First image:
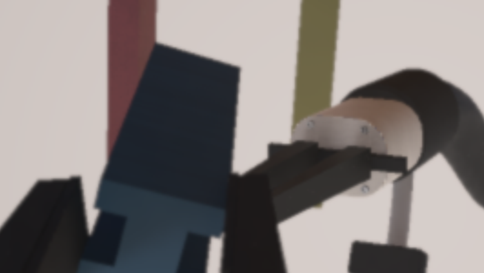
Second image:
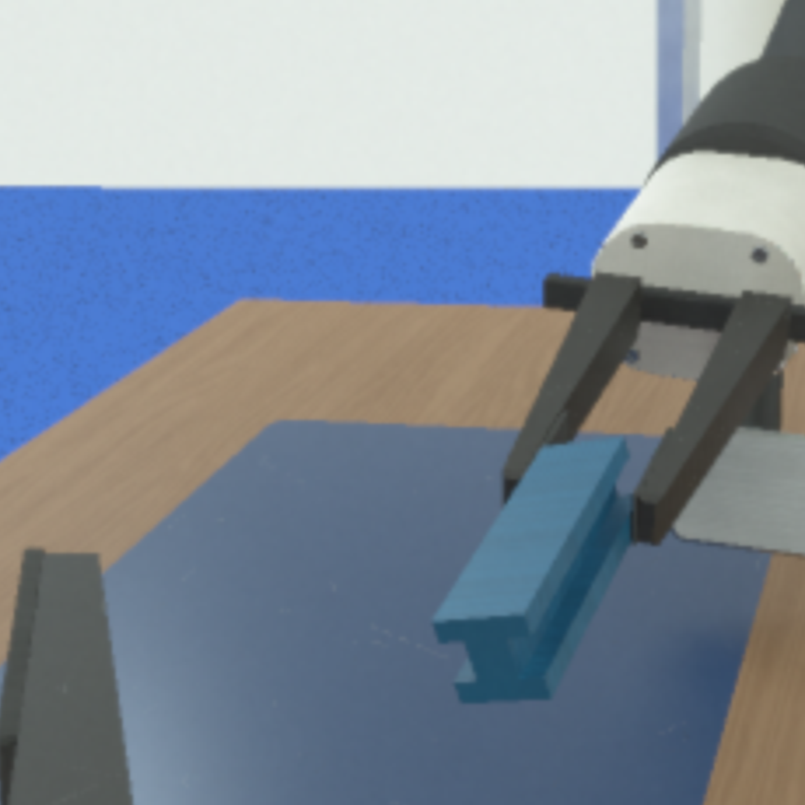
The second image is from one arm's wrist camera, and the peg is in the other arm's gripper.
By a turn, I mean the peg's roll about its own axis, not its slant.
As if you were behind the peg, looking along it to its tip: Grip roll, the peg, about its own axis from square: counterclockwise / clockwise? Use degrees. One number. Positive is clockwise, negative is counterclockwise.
18
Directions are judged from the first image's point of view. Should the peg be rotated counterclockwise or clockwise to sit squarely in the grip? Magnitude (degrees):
18 degrees counterclockwise
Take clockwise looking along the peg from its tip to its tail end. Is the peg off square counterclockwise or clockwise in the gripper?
counterclockwise
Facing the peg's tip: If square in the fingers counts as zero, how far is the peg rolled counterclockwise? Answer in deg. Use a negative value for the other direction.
18
